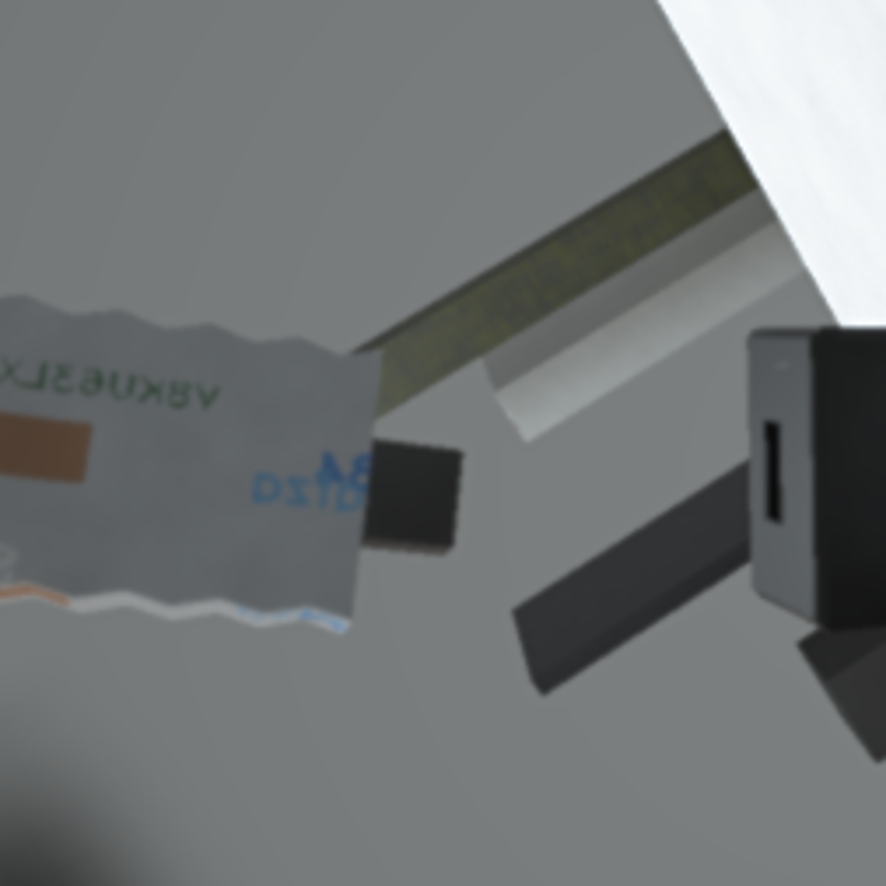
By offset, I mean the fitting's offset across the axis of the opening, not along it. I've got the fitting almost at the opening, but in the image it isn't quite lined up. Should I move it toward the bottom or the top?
top

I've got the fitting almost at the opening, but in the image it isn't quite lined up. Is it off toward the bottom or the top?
bottom

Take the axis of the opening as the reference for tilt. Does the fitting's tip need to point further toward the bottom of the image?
No

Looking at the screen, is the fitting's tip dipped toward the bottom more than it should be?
Yes

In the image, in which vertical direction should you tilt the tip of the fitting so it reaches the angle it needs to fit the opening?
Up

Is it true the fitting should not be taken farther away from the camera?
No

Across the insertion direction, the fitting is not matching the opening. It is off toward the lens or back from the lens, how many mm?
Toward the lens, 3.0 mm.
